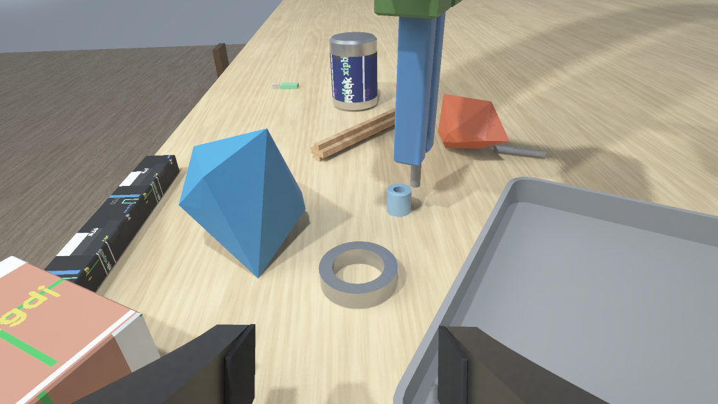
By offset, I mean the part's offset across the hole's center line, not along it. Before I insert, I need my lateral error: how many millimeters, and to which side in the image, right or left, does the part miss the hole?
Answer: 7.5 mm, right

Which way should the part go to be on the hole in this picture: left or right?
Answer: left

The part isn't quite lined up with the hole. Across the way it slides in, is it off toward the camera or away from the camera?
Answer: toward

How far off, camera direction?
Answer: 2.9 mm too close to the camera.

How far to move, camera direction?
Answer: 2.9 mm away from the camera.
